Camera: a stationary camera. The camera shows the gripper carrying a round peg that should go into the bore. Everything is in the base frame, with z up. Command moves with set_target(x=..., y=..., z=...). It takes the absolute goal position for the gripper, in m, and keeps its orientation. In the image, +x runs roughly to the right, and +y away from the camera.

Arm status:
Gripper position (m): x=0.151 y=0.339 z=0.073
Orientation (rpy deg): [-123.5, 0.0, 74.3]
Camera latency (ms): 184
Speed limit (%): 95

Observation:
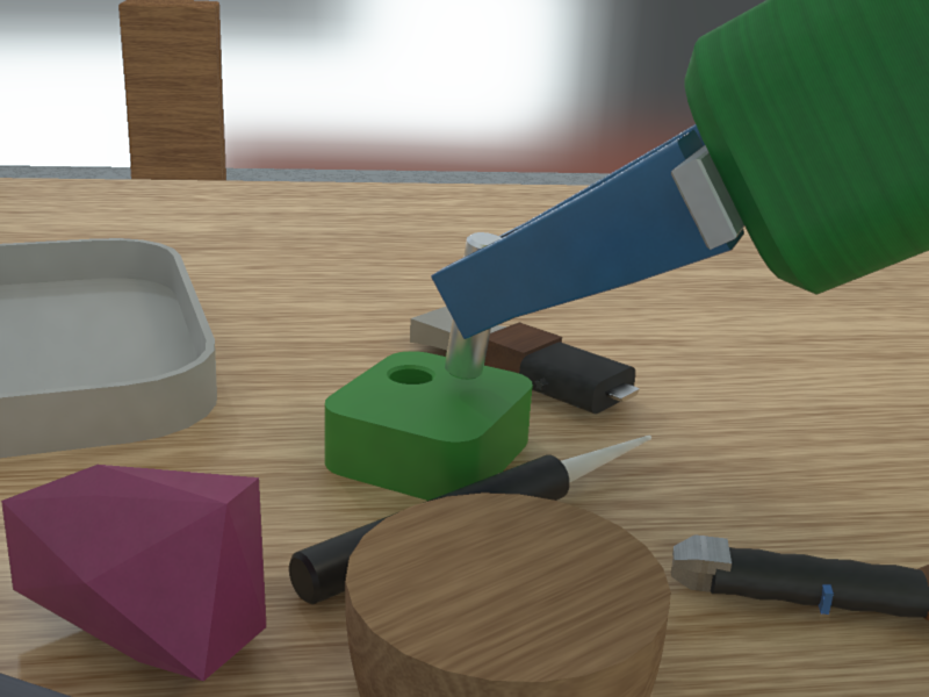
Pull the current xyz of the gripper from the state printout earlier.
x=0.151 y=0.339 z=0.073
